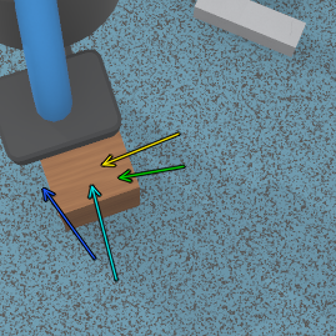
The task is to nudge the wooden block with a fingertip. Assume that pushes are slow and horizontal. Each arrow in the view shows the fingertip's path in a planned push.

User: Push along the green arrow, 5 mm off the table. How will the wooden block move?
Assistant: It slides along with almost no turn.
